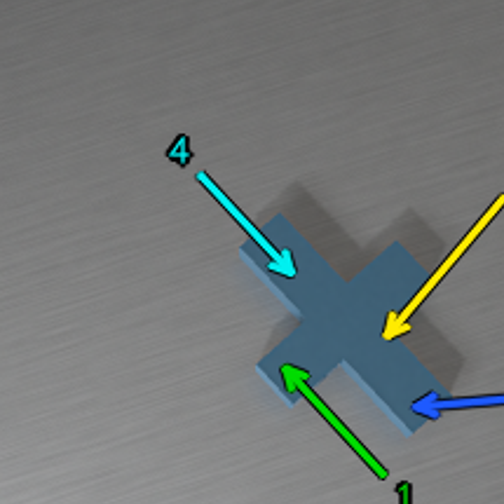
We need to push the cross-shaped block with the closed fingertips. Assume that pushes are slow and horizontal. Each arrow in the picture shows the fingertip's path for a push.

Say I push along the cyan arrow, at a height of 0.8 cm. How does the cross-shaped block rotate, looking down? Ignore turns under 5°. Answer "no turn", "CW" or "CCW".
no turn
